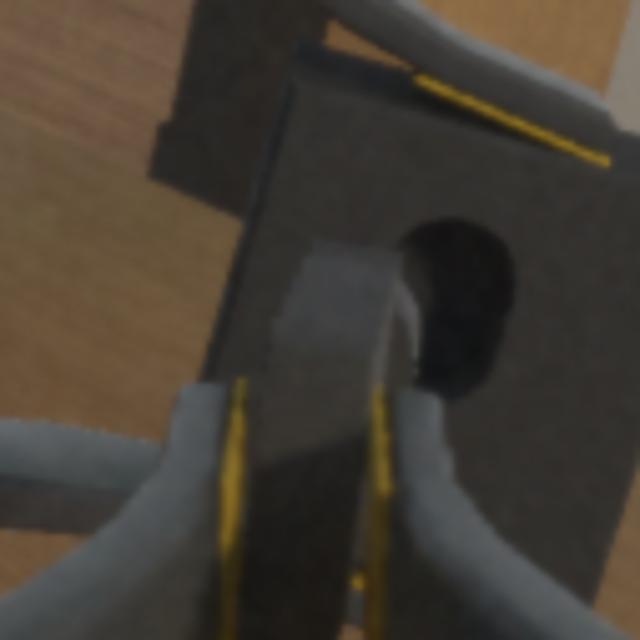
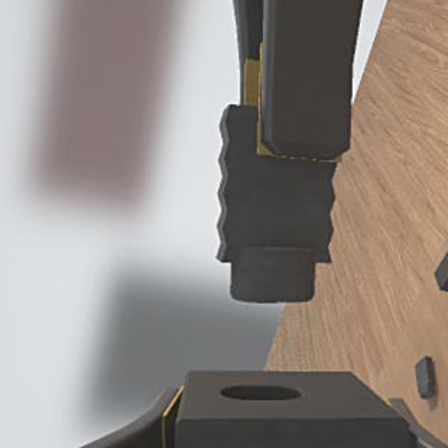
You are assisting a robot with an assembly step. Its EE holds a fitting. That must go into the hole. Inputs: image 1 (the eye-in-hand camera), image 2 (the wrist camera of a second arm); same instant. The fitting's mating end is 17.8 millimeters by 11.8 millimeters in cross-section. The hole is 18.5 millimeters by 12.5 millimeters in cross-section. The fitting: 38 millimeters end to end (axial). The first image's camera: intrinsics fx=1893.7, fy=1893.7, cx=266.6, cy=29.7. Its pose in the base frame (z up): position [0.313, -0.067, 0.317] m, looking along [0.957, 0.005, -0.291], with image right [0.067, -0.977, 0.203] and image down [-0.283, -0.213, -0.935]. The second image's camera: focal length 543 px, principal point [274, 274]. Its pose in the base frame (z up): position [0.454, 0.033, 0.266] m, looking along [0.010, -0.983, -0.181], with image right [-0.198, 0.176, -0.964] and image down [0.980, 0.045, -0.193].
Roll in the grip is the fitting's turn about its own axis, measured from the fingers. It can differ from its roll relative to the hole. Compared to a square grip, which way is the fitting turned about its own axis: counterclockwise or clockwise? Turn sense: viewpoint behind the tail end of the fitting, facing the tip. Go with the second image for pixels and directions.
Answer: clockwise

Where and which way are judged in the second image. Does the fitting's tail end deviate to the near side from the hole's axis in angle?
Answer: yes

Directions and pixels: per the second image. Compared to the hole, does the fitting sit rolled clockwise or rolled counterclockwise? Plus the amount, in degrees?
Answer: 9° counterclockwise

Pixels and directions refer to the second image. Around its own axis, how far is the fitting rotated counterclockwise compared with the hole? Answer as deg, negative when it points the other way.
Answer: 9

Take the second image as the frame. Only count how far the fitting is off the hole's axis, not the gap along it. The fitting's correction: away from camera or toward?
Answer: Away from the camera.

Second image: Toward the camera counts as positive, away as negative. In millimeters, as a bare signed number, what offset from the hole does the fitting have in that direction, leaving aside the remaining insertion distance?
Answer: 9

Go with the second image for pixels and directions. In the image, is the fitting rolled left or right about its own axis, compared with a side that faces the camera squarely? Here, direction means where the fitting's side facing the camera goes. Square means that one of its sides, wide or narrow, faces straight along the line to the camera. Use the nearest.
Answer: right
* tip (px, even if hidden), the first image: [346, 358]
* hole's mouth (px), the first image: [440, 312]
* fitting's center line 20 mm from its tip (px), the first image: [325, 428]
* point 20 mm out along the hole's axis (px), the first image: [454, 374]
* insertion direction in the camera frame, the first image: [0.03, -0.12, 0.99]
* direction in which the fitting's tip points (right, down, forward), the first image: [0.12, -0.09, 0.99]
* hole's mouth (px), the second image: [262, 392]
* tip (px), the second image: [272, 297]
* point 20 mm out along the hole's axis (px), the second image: [264, 304]
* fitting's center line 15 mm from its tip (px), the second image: [275, 225]
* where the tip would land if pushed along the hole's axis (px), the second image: [269, 404]
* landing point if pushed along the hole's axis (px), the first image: [344, 291]

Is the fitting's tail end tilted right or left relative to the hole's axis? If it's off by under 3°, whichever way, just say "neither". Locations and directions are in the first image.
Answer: left

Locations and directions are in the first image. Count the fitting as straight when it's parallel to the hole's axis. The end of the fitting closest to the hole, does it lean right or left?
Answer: It leans right.
